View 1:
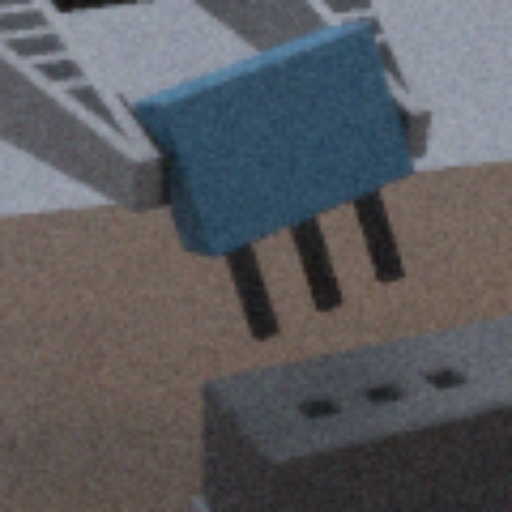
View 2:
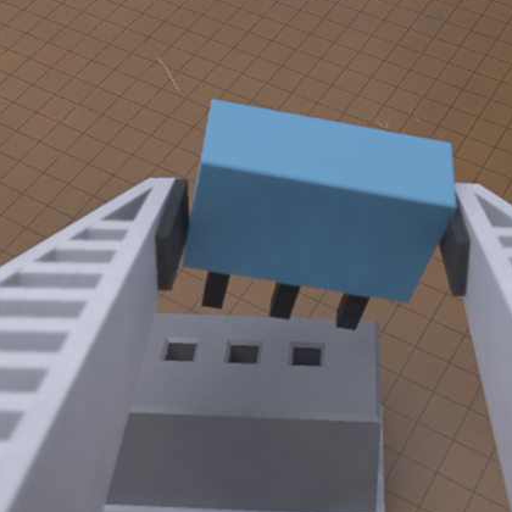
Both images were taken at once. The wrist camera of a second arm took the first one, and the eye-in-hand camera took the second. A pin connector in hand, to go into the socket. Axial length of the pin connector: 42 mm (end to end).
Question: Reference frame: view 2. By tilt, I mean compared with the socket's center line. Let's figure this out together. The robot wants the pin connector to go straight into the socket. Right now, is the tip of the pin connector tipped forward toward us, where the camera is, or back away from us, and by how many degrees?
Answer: Back away from us, 18 degrees.
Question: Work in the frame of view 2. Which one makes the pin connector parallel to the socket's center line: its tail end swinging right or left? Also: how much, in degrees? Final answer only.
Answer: 11° left
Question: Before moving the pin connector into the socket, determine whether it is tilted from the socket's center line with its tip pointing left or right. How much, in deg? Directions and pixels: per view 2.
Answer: 11° left
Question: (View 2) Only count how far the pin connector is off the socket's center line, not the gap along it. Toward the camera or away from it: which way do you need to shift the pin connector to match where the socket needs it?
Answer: Away
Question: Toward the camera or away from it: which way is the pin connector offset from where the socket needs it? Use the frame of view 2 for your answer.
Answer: Toward
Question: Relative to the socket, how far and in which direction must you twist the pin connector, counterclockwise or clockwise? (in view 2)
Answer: Twist it 2° clockwise.
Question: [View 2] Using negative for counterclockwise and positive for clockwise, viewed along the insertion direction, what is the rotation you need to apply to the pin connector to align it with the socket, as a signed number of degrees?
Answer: +2°
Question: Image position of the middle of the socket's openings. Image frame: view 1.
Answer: (382, 391)
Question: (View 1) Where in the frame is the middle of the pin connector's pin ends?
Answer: (330, 306)
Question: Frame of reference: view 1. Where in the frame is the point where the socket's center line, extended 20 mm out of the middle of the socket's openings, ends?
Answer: (388, 283)
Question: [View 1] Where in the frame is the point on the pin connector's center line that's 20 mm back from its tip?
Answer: (293, 192)
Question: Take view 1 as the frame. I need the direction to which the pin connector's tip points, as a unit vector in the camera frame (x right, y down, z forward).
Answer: [0.30, 0.91, 0.29]
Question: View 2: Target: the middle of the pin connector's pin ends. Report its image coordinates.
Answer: (279, 310)
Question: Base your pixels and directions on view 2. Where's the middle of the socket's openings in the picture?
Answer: (243, 351)
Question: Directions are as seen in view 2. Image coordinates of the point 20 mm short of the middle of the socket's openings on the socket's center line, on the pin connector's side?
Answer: (240, 265)
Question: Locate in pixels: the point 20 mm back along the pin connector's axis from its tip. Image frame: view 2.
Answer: (302, 241)
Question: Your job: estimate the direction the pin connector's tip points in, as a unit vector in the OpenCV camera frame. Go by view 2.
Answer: [-0.21, 0.66, 0.73]
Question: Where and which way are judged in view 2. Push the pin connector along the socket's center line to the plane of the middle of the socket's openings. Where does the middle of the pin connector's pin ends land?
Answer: (280, 373)
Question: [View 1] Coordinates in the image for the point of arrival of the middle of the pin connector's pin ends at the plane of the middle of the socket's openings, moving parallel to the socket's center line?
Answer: (327, 384)
